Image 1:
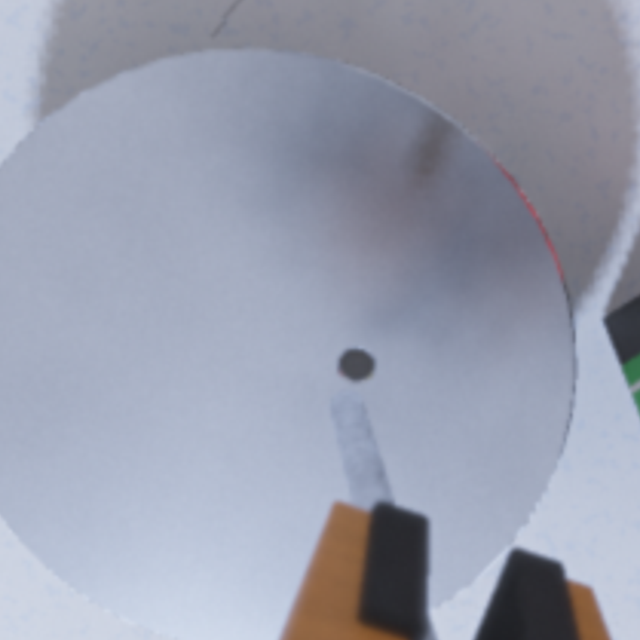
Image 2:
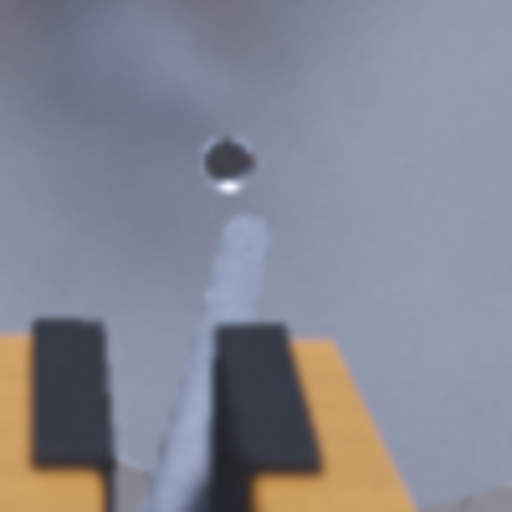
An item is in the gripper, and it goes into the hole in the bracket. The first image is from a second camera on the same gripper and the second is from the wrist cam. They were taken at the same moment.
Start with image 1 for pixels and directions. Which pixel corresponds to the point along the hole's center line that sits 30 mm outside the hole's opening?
(331, 457)
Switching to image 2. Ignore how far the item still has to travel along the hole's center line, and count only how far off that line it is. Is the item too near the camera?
No
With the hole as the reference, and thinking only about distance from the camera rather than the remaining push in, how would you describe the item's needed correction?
Closer to the camera
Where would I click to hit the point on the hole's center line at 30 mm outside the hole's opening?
(269, 288)
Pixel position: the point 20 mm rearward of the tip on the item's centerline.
(223, 330)
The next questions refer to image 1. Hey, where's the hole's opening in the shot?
(356, 365)
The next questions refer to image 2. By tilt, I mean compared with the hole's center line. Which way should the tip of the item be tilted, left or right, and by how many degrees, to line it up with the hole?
Left, 13 degrees
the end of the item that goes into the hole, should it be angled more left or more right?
left
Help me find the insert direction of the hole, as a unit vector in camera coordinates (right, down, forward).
[0.00, -0.21, 0.98]
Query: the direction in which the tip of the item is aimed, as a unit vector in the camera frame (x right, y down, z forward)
[0.23, -0.22, 0.95]
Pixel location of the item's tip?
(248, 235)
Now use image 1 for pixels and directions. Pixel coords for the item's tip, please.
(346, 403)
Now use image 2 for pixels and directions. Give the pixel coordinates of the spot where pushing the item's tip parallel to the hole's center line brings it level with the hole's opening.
(227, 172)
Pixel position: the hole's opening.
(227, 163)
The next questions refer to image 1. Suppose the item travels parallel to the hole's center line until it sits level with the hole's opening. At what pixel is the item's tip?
(358, 359)
